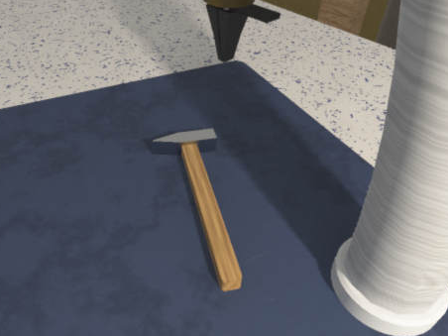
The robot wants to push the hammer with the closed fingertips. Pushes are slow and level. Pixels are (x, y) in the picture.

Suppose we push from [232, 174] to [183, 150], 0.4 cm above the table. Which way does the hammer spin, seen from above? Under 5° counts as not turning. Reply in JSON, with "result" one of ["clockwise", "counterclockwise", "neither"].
{"result": "clockwise"}
